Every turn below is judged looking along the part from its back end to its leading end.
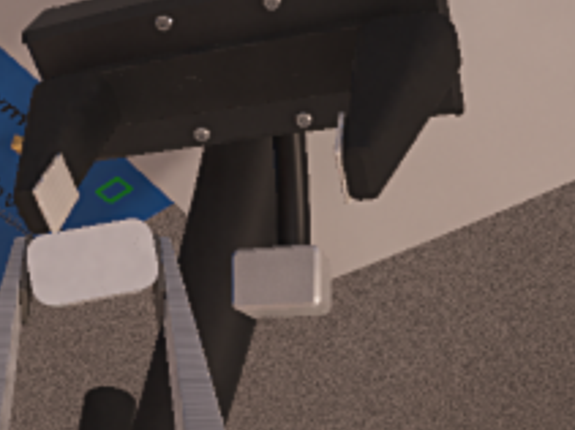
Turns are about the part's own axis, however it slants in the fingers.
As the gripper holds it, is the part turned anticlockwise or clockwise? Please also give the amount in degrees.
Anticlockwise, 10°
